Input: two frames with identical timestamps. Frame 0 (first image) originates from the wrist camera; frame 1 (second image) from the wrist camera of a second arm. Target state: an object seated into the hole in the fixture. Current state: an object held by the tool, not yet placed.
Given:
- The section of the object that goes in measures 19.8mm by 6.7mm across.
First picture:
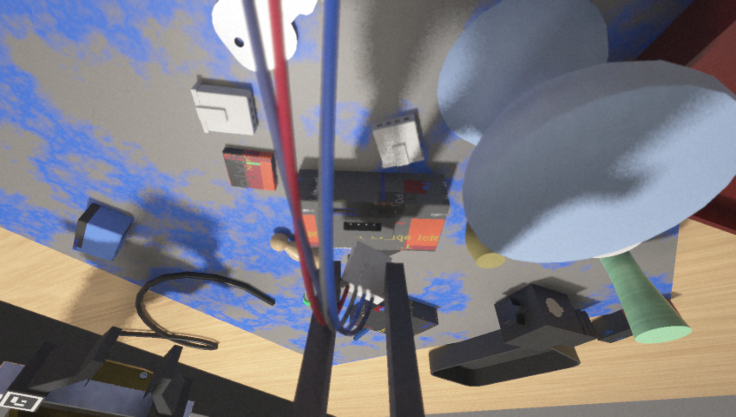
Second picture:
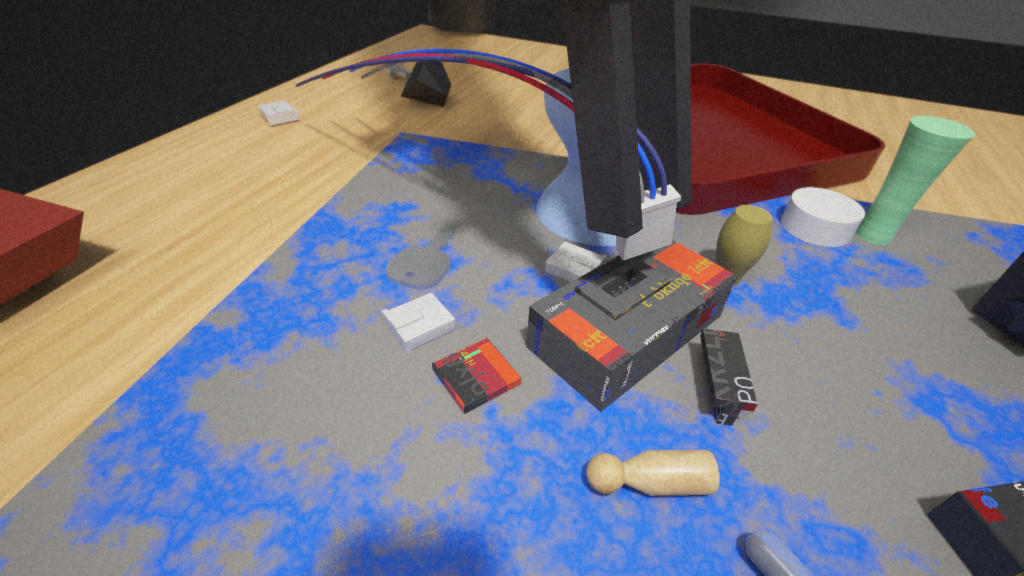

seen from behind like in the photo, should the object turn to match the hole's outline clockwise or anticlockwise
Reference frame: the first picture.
anticlockwise
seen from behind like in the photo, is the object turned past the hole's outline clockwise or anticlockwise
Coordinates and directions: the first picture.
clockwise
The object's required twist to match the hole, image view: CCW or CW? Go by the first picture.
CCW
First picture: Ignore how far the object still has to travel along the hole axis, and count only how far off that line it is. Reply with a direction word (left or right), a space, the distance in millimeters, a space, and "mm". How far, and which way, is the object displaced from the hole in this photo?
right 5 mm
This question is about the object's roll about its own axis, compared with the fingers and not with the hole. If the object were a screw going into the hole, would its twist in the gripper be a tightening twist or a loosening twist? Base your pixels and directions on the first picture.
It would be a tightening twist of 24 degrees.
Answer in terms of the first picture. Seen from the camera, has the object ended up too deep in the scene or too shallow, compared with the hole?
Too deep
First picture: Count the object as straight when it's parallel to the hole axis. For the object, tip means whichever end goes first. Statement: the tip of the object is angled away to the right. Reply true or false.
true
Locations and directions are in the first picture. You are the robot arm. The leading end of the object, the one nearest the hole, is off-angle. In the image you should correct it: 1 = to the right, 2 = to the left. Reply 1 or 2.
2
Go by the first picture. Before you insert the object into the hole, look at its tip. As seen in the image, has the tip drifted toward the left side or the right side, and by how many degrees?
The right side, 14 degrees
